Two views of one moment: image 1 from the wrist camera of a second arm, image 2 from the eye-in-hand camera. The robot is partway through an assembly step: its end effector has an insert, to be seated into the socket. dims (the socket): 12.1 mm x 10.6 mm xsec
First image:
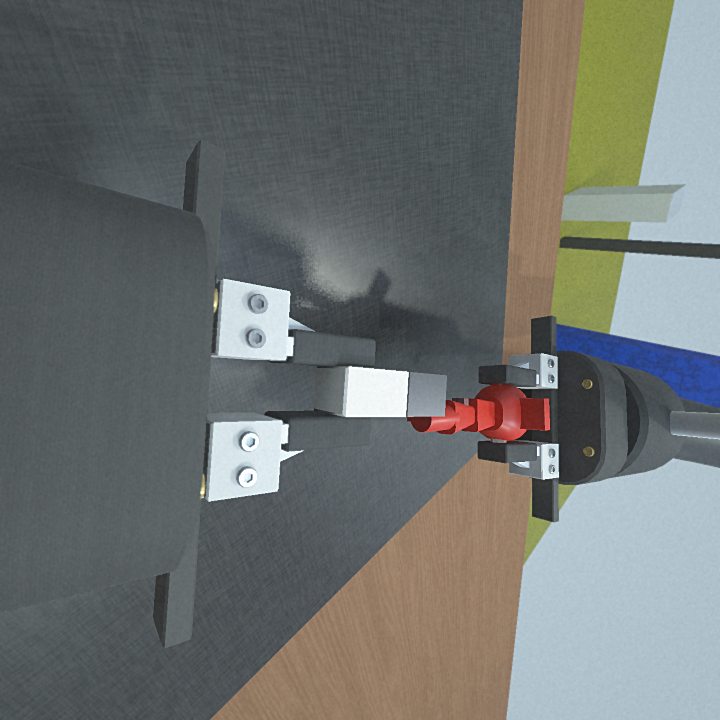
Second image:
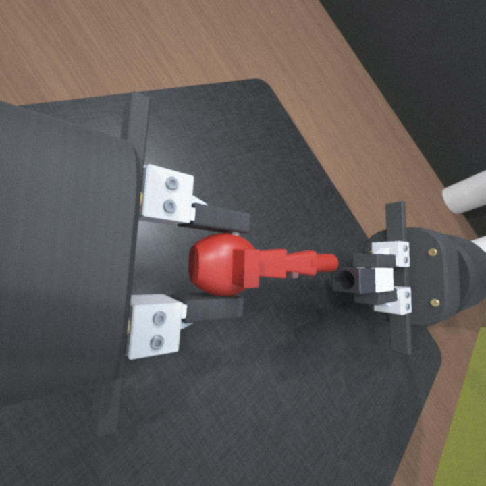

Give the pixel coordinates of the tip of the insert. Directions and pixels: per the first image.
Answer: (420, 419)

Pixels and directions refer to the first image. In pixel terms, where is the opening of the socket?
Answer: (428, 394)

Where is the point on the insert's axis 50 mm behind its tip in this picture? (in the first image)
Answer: (485, 413)

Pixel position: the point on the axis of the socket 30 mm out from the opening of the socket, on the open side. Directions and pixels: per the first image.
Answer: (481, 396)

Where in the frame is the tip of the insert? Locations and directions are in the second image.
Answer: (331, 262)

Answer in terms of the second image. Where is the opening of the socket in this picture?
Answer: (345, 280)

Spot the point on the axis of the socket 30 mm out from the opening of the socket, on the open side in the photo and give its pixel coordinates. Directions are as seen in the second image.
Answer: (311, 281)

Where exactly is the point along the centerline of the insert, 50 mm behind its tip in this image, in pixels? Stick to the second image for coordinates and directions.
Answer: (255, 263)

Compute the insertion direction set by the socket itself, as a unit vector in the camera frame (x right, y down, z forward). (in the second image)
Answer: [0.79, 0.06, 0.61]

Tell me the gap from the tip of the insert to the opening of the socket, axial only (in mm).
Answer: 3.7 mm

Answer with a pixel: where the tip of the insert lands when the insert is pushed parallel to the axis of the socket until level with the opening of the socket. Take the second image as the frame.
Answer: (335, 263)

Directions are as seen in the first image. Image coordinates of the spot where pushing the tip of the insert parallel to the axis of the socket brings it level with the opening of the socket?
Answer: (413, 419)

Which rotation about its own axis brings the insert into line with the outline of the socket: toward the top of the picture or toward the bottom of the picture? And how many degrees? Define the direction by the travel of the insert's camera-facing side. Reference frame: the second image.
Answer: up, 4°

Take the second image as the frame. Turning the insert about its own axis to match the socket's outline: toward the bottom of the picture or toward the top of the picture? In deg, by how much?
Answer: up, 4°

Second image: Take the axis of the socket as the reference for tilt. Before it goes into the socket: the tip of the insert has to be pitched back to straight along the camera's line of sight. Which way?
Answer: Away from the lens

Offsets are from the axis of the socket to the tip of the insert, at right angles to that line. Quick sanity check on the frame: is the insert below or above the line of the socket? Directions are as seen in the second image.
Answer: Above

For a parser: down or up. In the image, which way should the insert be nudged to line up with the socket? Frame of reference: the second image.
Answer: down

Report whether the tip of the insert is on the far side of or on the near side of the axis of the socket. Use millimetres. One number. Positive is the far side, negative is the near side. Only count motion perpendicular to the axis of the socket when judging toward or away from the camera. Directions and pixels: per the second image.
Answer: 5.8

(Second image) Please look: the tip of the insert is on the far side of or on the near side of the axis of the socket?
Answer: far side
